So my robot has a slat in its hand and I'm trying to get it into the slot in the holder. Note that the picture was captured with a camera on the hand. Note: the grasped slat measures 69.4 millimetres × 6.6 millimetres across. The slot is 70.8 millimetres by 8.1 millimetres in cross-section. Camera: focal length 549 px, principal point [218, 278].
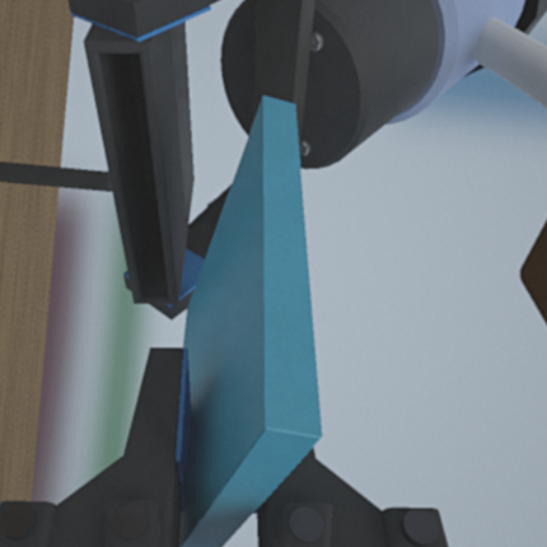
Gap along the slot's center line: 2.9 mm

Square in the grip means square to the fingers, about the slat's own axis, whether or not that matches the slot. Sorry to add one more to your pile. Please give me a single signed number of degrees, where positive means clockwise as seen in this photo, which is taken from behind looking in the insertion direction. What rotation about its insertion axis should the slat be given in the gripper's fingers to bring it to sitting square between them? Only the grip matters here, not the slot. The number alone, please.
-14

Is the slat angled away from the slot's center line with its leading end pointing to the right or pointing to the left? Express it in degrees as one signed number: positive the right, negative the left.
0

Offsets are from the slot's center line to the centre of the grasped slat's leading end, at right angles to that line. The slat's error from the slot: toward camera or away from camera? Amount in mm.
Away from camera, 1.2 mm.
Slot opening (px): [140, 200]
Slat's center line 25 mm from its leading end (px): [226, 306]
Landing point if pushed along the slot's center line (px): [231, 218]

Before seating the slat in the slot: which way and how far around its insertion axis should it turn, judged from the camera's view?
counterclockwise 16°

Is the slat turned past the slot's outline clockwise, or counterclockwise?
clockwise
